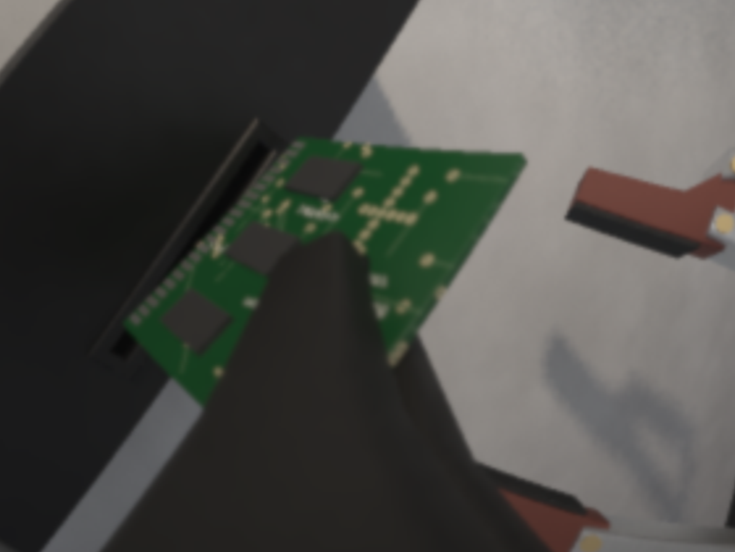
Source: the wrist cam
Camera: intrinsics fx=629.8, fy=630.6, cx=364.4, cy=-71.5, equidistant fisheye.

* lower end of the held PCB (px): (217, 231)
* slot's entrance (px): (192, 253)
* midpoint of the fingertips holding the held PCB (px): (342, 275)
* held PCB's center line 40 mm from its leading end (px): (371, 296)
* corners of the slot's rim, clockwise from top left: (260, 140), (274, 151), (127, 361), (110, 352)
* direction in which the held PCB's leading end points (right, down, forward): [-0.61, 0.21, 0.76]
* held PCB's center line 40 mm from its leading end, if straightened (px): (356, 313)
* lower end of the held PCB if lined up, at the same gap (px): (201, 260)
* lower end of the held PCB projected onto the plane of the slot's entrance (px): (208, 225)

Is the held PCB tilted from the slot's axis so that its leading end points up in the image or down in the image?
down

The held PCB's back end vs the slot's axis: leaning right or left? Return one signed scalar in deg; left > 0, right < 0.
-2.9

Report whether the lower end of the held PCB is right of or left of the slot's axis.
right

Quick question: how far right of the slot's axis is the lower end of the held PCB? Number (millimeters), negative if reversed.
2.9

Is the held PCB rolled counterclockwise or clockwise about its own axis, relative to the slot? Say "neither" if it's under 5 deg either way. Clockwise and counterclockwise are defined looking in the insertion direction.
clockwise

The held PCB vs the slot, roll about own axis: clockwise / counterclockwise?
clockwise

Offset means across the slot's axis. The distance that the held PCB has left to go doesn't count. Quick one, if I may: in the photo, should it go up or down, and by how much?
Down, 4.7 mm

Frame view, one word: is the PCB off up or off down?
up
